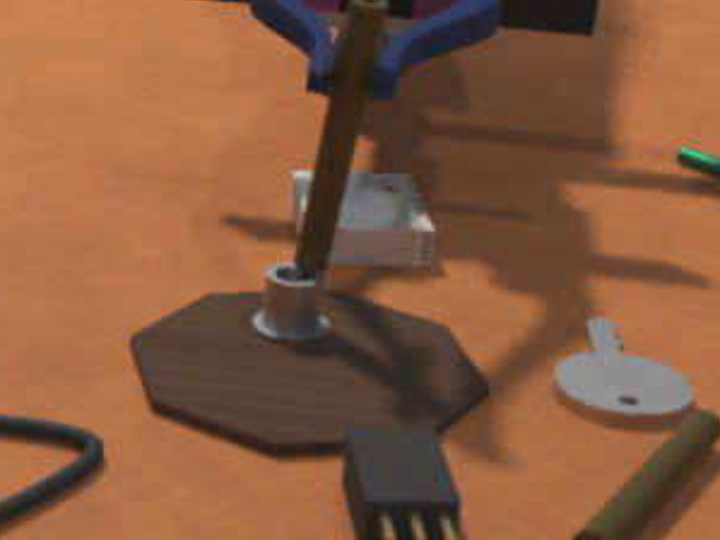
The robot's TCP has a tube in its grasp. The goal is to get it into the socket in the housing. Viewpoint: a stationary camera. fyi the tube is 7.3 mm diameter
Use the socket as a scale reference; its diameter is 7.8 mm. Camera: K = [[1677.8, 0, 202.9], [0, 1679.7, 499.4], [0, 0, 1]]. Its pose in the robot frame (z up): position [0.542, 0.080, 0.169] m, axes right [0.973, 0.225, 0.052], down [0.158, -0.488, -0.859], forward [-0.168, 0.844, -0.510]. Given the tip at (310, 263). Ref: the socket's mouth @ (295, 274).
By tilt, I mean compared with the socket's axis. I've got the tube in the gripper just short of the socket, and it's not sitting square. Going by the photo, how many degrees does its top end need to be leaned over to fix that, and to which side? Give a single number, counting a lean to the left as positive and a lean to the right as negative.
6.8°
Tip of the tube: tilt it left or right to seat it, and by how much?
Right by 6.8°
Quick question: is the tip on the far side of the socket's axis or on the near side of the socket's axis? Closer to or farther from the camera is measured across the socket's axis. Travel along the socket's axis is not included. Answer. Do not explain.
Far side
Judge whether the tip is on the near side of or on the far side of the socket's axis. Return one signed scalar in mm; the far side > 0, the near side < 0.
+3.6
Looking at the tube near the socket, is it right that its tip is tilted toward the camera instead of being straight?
No
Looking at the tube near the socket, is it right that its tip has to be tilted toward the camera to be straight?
Yes
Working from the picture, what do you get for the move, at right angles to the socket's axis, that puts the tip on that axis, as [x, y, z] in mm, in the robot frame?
[-2.4, -4.0, 0.0]
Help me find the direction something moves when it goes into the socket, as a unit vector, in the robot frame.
[0.00, 0.00, -1.00]
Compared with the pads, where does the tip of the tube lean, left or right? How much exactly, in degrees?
Left, 7.1 deg
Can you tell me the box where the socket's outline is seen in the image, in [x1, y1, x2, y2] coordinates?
[276, 266, 313, 281]
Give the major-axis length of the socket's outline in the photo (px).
37 px
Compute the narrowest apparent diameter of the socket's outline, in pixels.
15 px
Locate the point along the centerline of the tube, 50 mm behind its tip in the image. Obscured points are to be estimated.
(361, 36)
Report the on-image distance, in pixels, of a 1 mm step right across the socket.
4.8
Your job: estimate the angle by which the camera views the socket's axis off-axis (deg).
67.2 deg
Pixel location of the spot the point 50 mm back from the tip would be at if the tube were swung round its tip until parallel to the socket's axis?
(332, 25)
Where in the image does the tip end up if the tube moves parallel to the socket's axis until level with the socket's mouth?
(310, 268)
